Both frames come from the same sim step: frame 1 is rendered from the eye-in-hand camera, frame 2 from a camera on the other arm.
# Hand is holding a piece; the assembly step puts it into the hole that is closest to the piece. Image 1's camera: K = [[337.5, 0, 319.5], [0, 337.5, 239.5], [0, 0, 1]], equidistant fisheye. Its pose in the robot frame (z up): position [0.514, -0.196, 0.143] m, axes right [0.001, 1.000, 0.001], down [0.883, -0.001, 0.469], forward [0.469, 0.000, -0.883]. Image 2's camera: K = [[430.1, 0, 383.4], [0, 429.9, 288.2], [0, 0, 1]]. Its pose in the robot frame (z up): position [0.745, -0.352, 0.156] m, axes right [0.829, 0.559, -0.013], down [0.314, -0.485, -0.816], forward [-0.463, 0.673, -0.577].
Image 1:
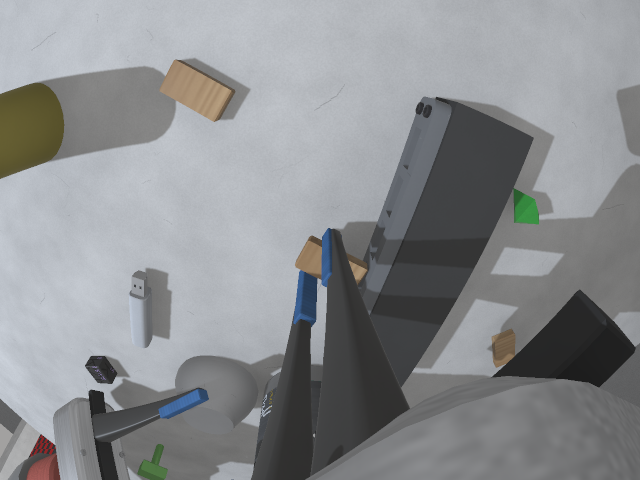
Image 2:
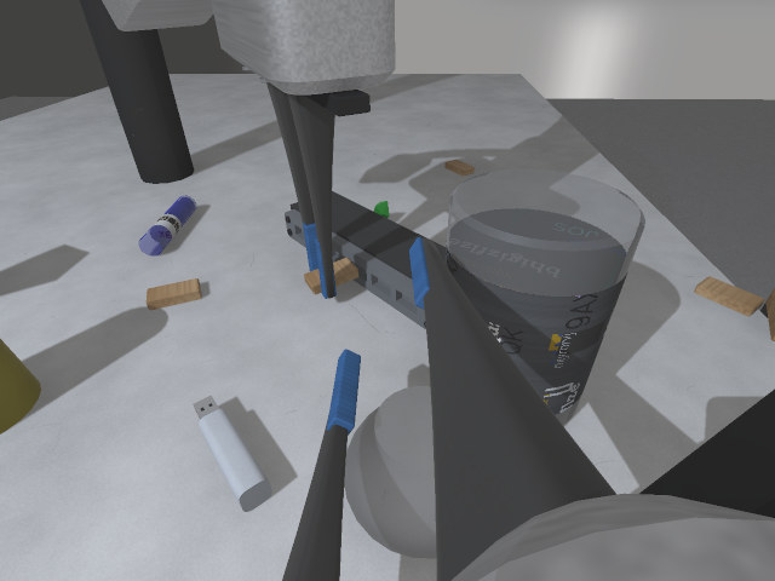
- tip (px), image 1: (360, 279)
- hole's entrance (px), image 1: (362, 279)
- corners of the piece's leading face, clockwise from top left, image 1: (367, 265), (367, 271), (352, 292), (352, 287)
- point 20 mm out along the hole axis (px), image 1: (321, 270)
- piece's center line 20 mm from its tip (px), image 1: (322, 260)
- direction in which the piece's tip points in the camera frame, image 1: [0.89, 0.45, 0.12]
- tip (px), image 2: (353, 266)
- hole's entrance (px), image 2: (357, 270)
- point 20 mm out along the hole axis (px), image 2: (331, 282)
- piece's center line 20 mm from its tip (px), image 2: (324, 278)
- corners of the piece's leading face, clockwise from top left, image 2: (348, 258), (358, 268), (359, 275), (349, 264)
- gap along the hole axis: 1.8 mm
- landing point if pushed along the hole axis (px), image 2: (356, 265)
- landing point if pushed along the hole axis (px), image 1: (363, 280)

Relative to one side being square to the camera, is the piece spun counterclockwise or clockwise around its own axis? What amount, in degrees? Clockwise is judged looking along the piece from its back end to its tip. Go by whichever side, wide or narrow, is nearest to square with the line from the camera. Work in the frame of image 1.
28° clockwise

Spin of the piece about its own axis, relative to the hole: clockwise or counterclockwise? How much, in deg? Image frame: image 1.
0°

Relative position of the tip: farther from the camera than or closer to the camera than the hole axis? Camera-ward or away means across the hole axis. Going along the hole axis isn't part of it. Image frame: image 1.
closer

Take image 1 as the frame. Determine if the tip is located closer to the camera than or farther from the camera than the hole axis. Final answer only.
closer

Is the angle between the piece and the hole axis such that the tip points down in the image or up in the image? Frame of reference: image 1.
down

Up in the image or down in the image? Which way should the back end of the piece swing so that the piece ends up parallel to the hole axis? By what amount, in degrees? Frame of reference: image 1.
13° down
